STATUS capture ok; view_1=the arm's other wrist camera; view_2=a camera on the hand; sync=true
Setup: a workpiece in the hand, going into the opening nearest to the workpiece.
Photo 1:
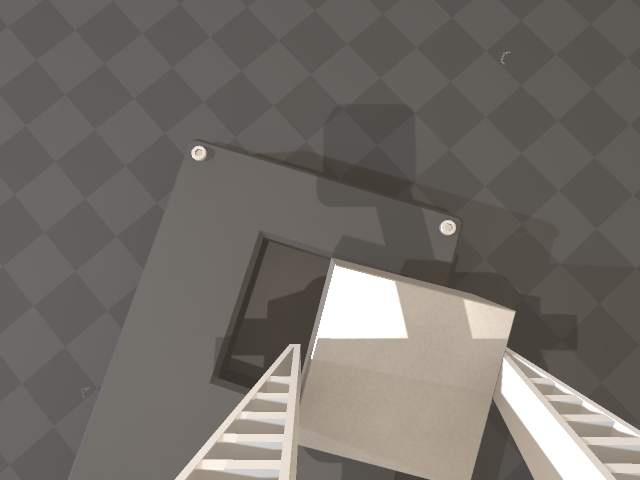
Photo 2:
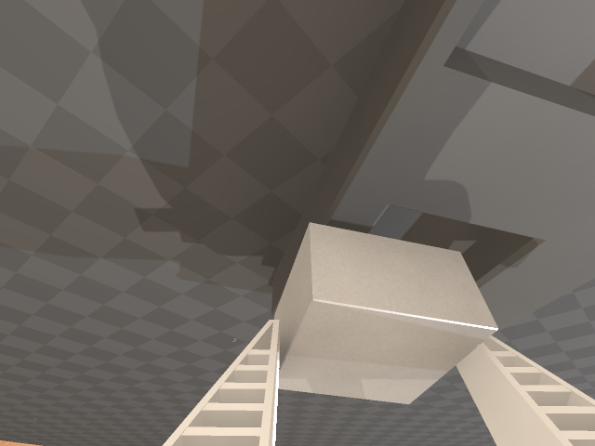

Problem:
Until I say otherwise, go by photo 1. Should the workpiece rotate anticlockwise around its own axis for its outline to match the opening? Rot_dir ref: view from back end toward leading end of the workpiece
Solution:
no

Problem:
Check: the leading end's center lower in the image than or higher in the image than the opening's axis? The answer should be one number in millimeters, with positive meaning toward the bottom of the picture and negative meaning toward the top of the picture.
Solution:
+4.1

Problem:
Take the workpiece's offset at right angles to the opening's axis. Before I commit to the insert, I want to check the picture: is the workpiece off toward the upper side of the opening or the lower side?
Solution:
It's off toward the lower side in the picture.

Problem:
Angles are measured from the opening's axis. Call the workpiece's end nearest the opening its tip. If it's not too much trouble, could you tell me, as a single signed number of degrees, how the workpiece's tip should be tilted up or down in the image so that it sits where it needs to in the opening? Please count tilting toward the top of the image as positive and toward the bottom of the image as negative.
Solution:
-8°

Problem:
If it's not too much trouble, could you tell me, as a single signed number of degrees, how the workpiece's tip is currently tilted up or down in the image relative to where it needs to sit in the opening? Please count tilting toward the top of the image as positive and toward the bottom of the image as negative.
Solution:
+8°

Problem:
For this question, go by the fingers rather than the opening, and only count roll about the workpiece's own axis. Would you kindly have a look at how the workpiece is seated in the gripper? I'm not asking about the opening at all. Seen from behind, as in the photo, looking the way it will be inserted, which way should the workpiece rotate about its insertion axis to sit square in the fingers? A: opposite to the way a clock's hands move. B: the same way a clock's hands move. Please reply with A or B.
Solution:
A

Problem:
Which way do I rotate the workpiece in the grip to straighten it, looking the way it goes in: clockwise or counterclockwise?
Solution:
counterclockwise
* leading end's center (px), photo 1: (383, 345)
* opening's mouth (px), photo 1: (310, 328)
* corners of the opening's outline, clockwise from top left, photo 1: (263, 236), (402, 279), (361, 427), (216, 379)
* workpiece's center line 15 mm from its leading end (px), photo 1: (393, 363)
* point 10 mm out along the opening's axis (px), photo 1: (309, 332)
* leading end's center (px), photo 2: (357, 286)
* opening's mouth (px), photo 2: (419, 271)
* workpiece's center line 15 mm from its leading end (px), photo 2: (364, 328)
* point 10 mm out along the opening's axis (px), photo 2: (427, 298)
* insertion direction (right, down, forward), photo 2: [0.01, -0.75, 0.66]
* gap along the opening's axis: 8.0 mm
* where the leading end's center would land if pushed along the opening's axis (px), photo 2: (354, 264)
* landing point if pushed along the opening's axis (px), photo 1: (379, 341)

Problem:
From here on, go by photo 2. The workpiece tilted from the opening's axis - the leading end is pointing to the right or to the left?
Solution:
left

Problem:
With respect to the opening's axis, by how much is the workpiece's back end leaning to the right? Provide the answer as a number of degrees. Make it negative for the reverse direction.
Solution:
+2
